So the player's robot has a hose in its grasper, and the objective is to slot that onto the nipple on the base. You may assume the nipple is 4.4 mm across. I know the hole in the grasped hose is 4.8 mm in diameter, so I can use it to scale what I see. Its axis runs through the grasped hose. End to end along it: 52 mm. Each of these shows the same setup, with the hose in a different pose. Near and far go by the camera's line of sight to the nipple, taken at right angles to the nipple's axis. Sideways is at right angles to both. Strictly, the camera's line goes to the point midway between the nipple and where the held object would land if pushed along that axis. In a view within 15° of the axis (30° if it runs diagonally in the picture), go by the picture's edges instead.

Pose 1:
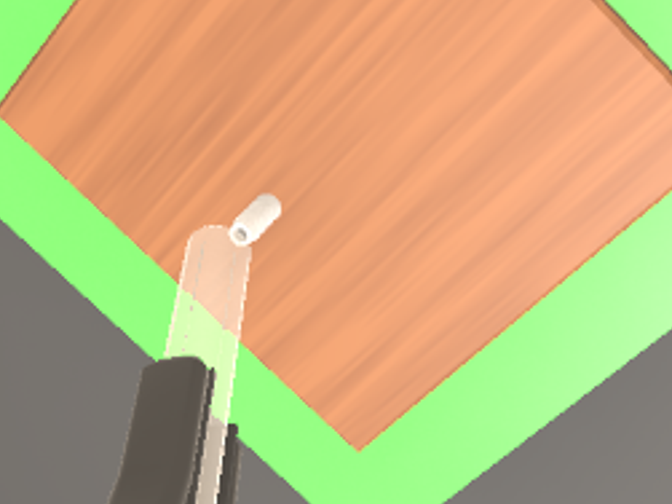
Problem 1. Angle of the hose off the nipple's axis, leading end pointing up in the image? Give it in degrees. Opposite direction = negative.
+17

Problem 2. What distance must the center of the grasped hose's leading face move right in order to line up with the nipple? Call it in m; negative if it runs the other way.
+0.0011

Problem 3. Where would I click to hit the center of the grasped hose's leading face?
[219, 249]

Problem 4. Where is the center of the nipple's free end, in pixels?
[240, 235]

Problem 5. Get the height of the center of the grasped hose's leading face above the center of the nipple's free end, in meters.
0.0056 m

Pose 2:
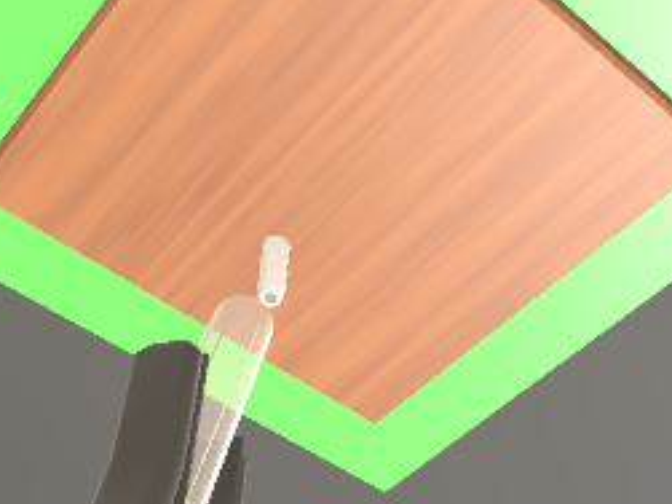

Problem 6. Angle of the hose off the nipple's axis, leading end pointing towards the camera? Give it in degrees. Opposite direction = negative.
-18

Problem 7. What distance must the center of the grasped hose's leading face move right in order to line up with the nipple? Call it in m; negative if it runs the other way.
+0.0034

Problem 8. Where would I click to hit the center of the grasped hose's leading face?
[244, 322]

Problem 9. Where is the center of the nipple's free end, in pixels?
[270, 298]

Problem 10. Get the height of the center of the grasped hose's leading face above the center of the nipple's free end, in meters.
0.0041 m

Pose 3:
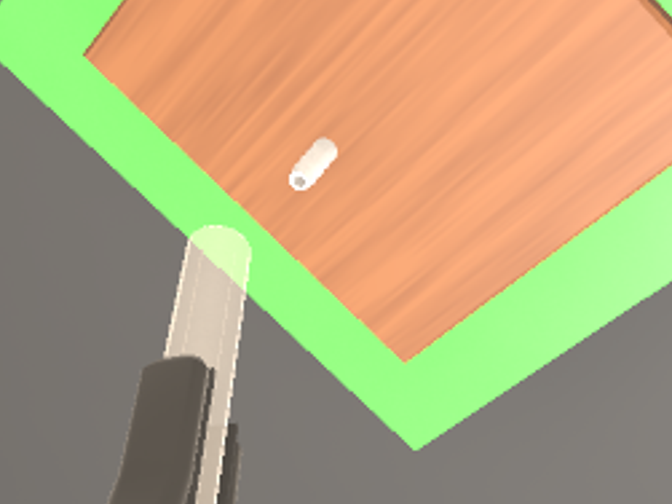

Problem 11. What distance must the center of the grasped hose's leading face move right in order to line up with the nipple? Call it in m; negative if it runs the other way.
+0.0024

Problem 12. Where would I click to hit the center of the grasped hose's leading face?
[219, 249]

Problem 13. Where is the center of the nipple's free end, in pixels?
[298, 181]

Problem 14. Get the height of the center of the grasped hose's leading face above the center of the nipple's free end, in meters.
0.0297 m

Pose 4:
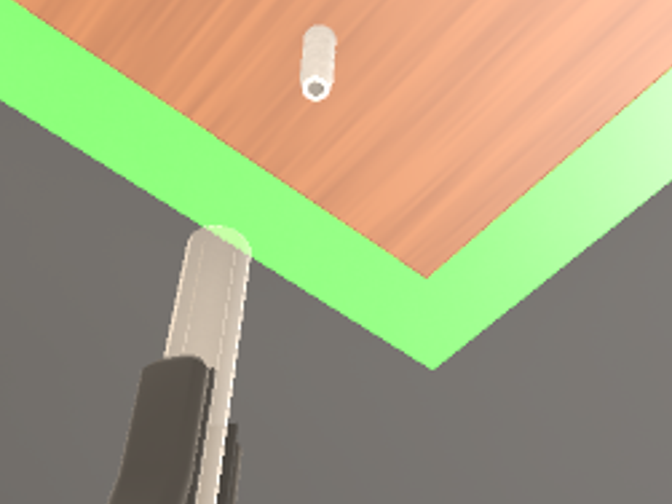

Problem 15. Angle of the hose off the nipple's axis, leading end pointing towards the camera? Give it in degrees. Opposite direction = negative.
0

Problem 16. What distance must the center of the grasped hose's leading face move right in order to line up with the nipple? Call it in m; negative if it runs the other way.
+0.0099

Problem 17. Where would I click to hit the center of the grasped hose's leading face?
[219, 249]

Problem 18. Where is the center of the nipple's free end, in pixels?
[315, 88]

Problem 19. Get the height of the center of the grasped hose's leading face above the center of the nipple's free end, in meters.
0.0003 m
